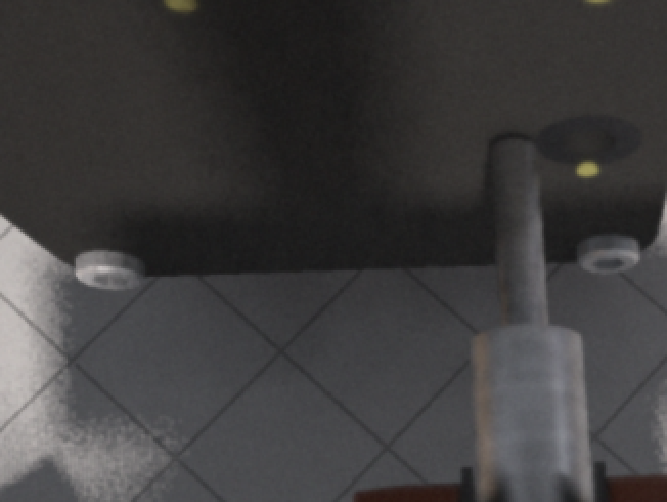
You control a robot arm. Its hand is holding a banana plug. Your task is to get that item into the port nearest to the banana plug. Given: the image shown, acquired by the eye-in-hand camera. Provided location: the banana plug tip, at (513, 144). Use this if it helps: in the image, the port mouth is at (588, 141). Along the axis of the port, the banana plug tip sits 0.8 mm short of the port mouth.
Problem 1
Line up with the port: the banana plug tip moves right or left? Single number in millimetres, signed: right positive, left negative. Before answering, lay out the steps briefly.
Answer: Leading end at (513, 144), port at (588, 141)
Gap along the axis ≈ 0.8 mm
Pushed straight in, it lands at (512, 136)
Its miss has a component of 75.6 px left
Scale that way ≈ 11.47 px/mm
Offset = 75.6 / 11.47 = 6.6 mm
=> 6.6
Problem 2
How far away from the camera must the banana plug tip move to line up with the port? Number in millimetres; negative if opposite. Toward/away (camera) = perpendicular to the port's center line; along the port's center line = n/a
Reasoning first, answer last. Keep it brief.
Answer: Leading end at (513, 144), port at (588, 141)
Gap along the axis ≈ 0.8 mm
Pushed straight in, it lands at (512, 136)
Its miss has a component of 8.2 px closer to the camera
Scale that way ≈ 5.32 px/mm
Offset = 8.2 / 5.32 = 1.5 mm
=> 1.5
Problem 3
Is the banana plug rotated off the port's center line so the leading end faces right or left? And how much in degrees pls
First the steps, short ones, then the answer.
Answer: Leading end at (513, 144)
30 mm back along its center line: (534, 485)
If it were straight, that would be at (526, 489)
The difference has a component of 8.8 px right
At about 12.36 px/mm, that's 8.8 / 12.36 = 0.7 mm
Its back end leans asin(0.7 / 30) = 1° that way, so its leading end points left
=> 1° left
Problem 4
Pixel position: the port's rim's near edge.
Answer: (589, 129)
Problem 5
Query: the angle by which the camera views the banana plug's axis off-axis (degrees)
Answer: 61
